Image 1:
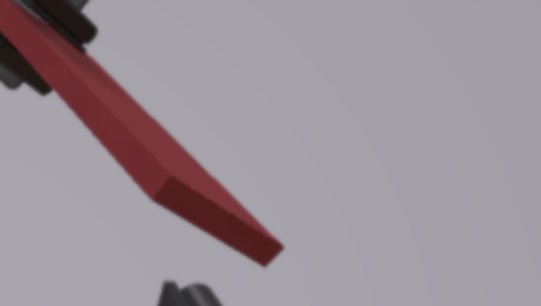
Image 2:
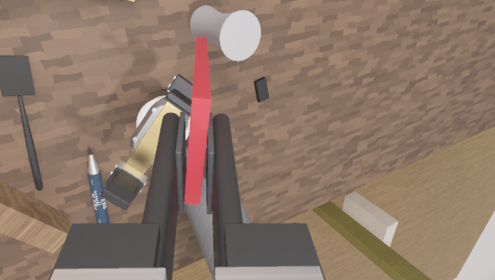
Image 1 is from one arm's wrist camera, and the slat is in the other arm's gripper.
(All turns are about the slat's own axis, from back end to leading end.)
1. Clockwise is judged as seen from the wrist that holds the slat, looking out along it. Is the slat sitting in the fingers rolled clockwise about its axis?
Yes
